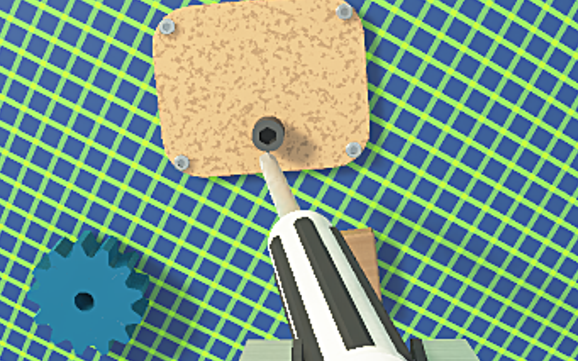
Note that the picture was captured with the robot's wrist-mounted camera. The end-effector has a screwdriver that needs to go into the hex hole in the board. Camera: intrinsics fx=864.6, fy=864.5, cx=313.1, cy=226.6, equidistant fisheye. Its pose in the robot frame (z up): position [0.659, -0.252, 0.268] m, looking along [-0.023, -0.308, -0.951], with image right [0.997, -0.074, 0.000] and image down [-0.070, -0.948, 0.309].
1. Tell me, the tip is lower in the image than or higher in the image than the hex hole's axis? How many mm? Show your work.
Tip at (267, 160), hex hole at (267, 136)
Gap along the axis ≈ 11.8 mm
Pushed straight in, it lands at (269, 151)
Its miss has a component of 15.0 px toward the bottom of the picture
Scale that way ≈ 3.2 px/mm
Offset = 15.0 / 3.2 = 4.7 mm
So: lower, 4.7 mm
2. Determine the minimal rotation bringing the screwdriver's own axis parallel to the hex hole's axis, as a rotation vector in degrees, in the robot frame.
[0, -8, 0]
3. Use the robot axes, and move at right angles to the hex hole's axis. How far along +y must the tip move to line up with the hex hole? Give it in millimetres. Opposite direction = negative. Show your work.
Move right ≈ -0.4 mm, along [1.00, -0.07, 0.00]
Move toward the bottom of the picture ≈ -4.7 mm, along [-0.07, -1.00, 0.00]
y: -0.4 × -0.07 + -4.7 × -1.0 = 4.7 mm
So: 4.7
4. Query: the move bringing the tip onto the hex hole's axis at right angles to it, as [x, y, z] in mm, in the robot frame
[-0.1, 4.7, 0.0]
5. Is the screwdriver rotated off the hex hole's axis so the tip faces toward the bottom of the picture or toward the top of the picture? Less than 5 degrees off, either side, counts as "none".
none
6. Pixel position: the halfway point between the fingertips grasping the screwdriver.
(356, 357)
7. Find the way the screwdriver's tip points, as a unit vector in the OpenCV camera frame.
[-0.15, -0.30, 0.94]
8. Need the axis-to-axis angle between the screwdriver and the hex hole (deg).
8 degrees
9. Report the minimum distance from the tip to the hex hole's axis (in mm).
4.7 mm
